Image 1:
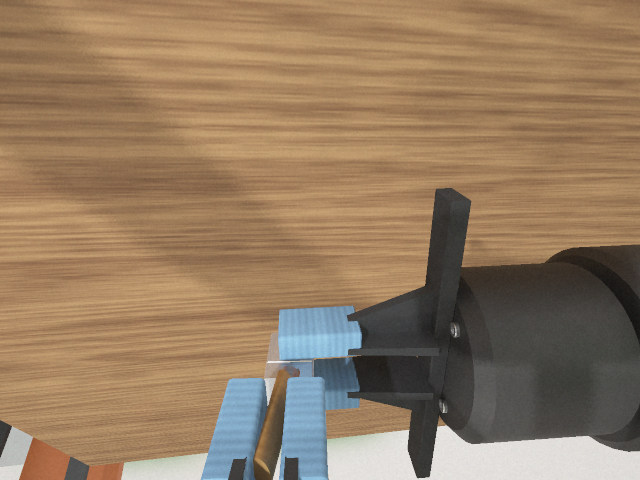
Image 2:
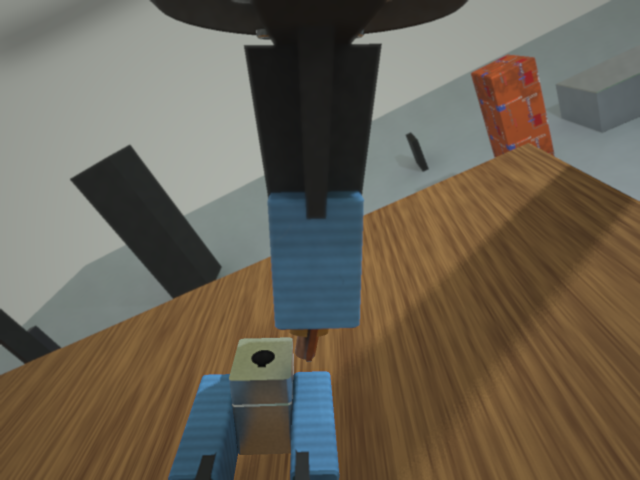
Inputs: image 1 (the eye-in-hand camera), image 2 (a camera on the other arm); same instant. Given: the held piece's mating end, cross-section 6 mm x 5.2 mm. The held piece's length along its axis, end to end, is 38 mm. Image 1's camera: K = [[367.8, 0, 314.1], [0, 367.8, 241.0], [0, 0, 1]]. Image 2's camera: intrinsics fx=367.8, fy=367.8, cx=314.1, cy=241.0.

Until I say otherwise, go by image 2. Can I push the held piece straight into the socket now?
No. Tilt the held piece's back end 10.9° left and 4.1° closer to the camera, pivoting on its tip. Twist it 16.6° clockwise, as seen from its back end. Move the held piece 1.04 cm left and 0.14 cm farther from the camera. Then push it straight in.
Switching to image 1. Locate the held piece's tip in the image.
(289, 372)
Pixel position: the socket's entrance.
(289, 394)
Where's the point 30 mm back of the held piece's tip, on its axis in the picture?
(269, 445)
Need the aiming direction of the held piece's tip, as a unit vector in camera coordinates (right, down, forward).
[0.09, -0.22, 0.97]
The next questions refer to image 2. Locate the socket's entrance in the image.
(263, 357)
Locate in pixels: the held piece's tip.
(304, 353)
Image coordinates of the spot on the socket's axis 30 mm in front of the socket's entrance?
(254, 245)
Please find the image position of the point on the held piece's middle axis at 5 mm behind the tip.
(308, 336)
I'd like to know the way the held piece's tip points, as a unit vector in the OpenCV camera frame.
[-0.17, 0.95, 0.26]
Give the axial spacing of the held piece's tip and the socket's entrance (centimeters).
0.11 cm
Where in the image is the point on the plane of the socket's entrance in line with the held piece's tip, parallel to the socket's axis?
(304, 357)
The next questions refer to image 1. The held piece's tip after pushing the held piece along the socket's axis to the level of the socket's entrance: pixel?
(289, 369)
